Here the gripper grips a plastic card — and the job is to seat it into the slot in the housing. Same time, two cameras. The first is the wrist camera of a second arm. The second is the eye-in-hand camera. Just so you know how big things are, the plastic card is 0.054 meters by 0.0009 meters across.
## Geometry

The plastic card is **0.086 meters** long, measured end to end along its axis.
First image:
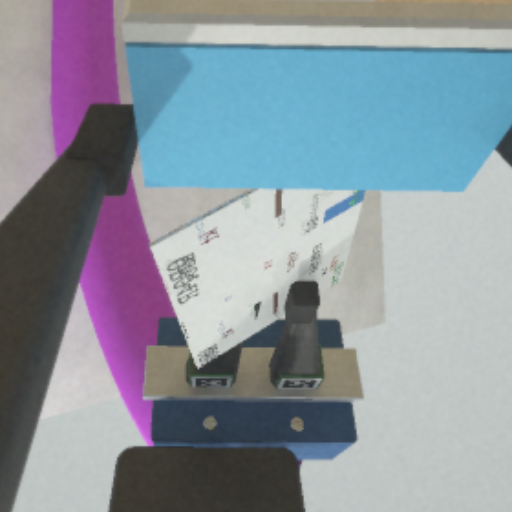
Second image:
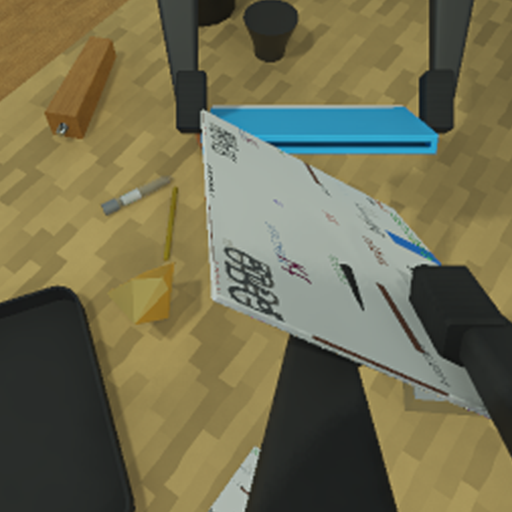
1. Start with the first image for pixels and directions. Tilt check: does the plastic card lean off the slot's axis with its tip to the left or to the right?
Left

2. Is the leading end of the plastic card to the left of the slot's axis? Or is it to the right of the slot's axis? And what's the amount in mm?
5 mm left

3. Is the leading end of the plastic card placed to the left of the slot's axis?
Yes

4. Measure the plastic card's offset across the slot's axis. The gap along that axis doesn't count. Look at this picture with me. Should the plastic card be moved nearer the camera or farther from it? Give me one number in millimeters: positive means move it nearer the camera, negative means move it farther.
+2 mm

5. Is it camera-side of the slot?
No.

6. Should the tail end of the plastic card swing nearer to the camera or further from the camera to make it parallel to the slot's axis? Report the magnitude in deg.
2° nearer

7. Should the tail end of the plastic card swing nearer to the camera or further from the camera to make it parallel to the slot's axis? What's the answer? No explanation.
Nearer

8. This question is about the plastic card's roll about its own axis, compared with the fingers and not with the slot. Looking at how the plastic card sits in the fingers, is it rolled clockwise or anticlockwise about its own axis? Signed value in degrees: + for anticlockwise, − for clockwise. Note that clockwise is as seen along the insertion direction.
-29

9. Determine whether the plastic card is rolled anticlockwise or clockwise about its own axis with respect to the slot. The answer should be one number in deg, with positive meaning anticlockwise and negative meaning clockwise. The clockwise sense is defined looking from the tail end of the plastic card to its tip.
-29
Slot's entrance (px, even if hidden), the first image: (302, 179)
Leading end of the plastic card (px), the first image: (274, 178)
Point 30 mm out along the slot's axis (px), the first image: (283, 249)
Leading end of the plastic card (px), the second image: (301, 163)
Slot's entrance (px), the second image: (319, 145)
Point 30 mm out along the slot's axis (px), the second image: (334, 183)
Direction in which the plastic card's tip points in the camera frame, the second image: [-0.08, -0.42, 0.90]
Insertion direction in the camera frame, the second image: [0.02, -0.41, 0.91]
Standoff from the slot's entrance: 5 mm
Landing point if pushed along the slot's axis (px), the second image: (300, 157)
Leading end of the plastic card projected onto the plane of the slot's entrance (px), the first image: (276, 164)
